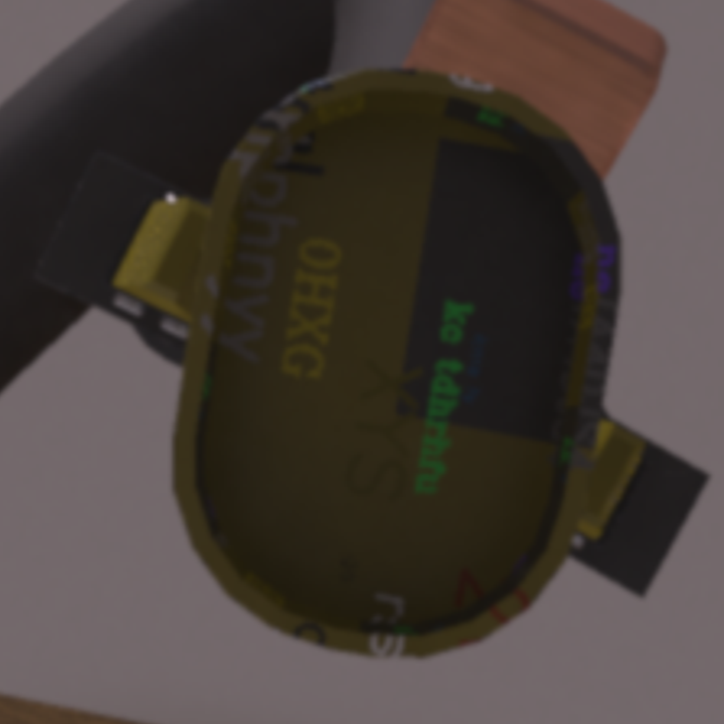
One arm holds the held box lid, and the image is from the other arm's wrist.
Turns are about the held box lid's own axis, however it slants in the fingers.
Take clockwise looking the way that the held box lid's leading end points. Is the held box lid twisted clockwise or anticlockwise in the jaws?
clockwise
